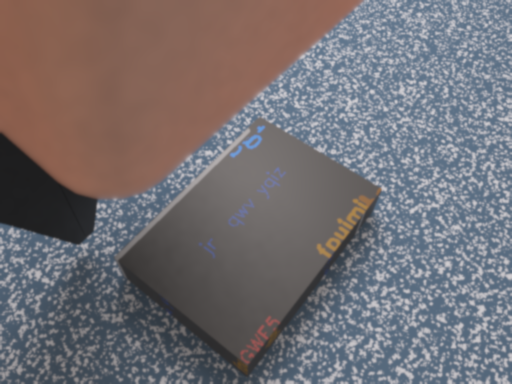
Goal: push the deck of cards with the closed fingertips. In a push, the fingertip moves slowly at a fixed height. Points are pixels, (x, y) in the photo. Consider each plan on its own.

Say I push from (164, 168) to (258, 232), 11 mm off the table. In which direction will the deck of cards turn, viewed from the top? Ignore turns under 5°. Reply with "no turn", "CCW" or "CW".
no turn

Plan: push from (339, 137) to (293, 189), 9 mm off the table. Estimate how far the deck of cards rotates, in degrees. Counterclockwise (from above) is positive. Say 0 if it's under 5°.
0

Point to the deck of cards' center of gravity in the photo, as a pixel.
(254, 232)

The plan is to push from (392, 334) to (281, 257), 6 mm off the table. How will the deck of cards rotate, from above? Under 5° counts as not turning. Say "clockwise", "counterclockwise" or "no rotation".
no rotation

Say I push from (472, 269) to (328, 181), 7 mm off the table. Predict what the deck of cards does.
It slides, and turns counterclockwise by about 20° (seen from above).

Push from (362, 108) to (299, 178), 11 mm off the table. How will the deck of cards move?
It slides along with almost no turn.

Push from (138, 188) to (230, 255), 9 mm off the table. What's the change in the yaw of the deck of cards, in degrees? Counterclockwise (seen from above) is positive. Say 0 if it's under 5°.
17

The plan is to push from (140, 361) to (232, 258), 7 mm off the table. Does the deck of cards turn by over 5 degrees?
No
